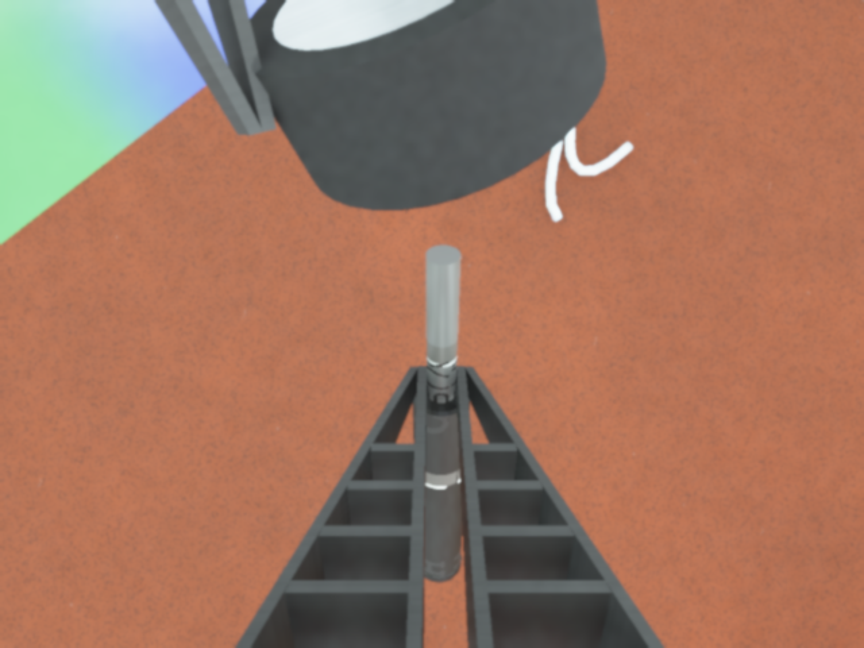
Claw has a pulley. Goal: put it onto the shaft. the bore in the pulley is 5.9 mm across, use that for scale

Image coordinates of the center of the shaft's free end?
(443, 254)
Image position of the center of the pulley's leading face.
(449, 108)
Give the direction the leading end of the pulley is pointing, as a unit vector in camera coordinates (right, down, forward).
[0.35, 0.62, 0.71]
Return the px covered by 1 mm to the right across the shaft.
6.2
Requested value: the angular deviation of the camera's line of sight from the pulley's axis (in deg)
62°
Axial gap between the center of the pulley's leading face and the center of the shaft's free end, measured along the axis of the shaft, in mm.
24 mm
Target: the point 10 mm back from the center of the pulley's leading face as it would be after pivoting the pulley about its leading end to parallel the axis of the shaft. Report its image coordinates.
(450, 29)
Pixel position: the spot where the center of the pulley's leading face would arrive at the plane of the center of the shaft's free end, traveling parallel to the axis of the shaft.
(446, 258)
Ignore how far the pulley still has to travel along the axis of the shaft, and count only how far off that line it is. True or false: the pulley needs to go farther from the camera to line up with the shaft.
True
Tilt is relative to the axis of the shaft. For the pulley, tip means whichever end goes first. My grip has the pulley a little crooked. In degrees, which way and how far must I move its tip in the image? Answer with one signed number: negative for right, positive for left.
20°
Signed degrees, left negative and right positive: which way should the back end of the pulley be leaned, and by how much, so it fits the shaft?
+20°
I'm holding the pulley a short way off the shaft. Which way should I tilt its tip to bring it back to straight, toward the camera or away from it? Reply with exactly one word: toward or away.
toward
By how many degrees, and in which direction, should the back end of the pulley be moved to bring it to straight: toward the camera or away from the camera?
9°, away from the camera
